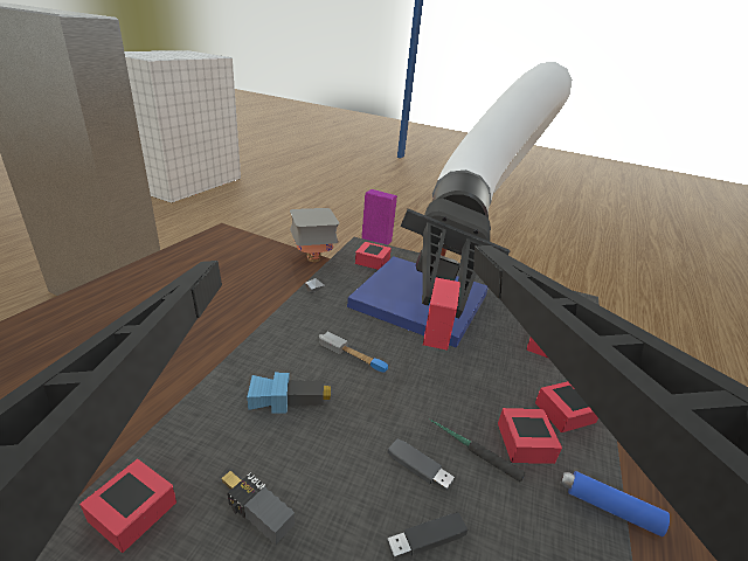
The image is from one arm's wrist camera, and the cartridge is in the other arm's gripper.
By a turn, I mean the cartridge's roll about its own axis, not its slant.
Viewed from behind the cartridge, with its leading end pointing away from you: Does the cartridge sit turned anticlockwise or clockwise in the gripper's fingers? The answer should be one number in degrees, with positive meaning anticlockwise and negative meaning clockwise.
-14
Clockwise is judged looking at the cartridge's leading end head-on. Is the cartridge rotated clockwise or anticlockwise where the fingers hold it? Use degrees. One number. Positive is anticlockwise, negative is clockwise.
14
